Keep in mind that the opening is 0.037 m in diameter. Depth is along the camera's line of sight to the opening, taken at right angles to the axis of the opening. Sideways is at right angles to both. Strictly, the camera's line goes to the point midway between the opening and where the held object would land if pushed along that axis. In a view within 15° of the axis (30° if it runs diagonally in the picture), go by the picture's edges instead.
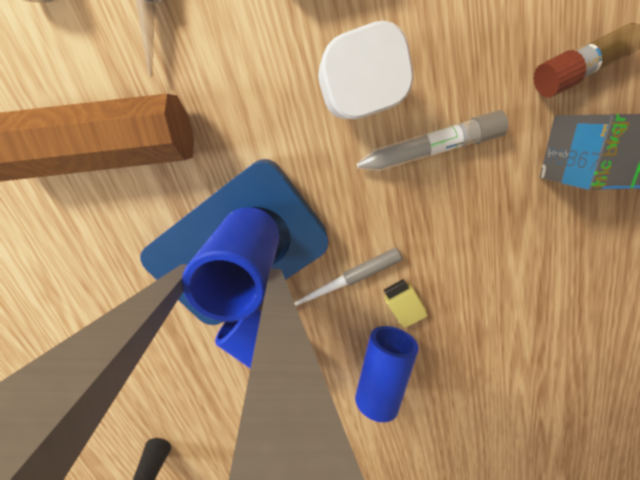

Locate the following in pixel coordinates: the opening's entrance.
(258, 238)

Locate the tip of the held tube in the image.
(250, 234)

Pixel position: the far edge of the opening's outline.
(246, 264)

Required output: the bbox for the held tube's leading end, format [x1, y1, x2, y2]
[221, 207, 279, 260]

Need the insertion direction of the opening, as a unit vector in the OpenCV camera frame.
[-0.05, -0.36, 0.93]

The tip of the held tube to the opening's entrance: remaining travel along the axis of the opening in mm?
1.9 mm

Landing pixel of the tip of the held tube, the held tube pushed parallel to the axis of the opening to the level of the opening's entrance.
(250, 233)

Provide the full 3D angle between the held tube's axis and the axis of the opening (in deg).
2
